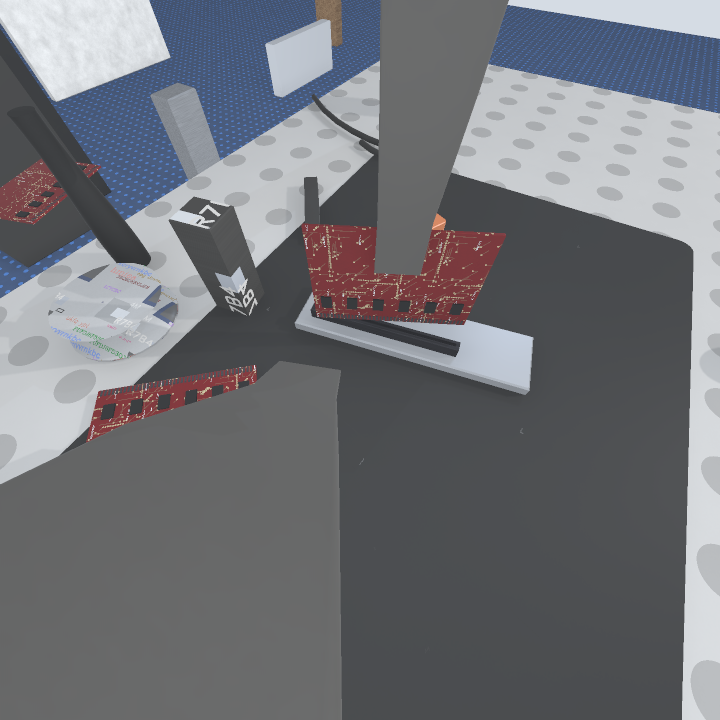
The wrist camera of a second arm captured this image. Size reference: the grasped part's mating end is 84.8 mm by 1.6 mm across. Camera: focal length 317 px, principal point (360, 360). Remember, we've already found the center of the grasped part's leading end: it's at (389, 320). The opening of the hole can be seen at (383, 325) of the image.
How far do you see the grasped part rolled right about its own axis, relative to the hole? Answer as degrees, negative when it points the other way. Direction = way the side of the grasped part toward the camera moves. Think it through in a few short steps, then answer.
Across its leading end, its midline runs from (320, 316) to (460, 324)
Matched to the hole, that would run from (325, 302) to (459, 339)
So it's rolled about 15° right
Answer: 15
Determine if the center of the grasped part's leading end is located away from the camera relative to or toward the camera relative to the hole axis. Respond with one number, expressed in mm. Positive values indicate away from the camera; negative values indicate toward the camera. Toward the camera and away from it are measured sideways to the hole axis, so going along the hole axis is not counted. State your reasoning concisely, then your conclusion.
Leading end at (389, 320), hole at (383, 325)
Gap along the axis ≈ 1.9 mm
Pushed straight in, it lands at (389, 322)
Its miss has a component of 3.6 px away from the camera
Scale that way ≈ 1.36 px/mm
Offset = 3.6 / 1.36 = 2.6 mm
Answer: 2.6
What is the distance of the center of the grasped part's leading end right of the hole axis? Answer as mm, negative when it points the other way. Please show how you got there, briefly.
Leading end at (389, 320), hole at (383, 325)
Gap along the axis ≈ 1.9 mm
Pushed straight in, it lands at (389, 322)
Its miss has a component of 5.9 px right
Scale that way ≈ 1.72 px/mm
Offset = 5.9 / 1.72 = 3.4 mm
Answer: 3.4
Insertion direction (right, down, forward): [-0.01, 0.52, 0.86]
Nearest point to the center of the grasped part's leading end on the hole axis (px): (383, 323)
